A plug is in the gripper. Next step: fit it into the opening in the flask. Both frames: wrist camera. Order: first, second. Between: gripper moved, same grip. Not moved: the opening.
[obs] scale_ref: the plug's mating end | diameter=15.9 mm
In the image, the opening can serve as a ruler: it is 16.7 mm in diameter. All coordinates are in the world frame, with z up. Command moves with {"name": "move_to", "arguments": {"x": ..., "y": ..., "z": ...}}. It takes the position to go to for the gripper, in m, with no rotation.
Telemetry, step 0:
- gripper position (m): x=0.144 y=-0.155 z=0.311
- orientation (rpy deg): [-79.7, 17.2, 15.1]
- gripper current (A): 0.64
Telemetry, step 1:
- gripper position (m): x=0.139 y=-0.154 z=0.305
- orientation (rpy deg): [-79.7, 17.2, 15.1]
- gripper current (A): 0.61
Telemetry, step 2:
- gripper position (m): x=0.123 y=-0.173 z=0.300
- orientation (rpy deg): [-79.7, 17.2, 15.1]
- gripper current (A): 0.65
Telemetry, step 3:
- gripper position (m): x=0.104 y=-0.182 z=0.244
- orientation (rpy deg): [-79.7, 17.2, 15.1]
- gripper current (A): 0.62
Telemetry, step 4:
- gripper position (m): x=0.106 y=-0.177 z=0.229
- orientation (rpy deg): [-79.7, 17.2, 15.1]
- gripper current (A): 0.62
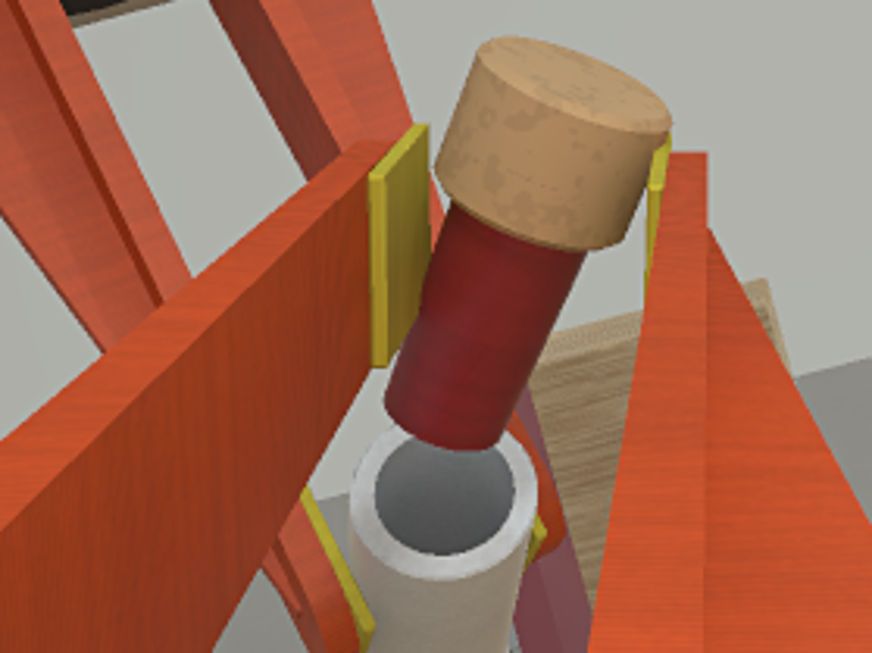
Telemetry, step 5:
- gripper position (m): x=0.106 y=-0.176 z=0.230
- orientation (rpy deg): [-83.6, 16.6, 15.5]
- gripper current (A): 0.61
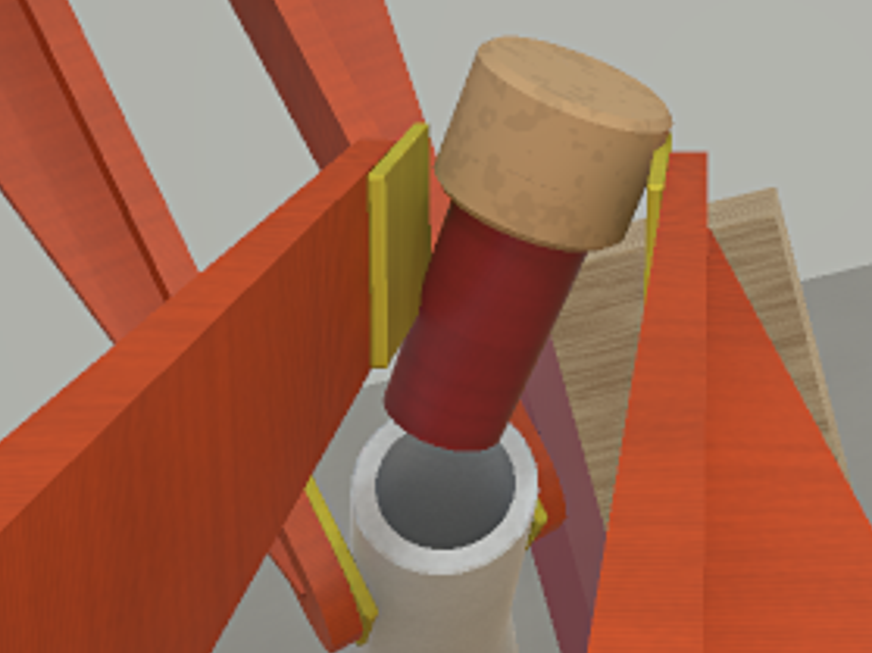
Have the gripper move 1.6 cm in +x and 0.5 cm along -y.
{"name": "move_to", "arguments": {"x": 0.122, "y": -0.181, "z": 0.230}}

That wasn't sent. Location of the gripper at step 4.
x=0.106 y=-0.177 z=0.229
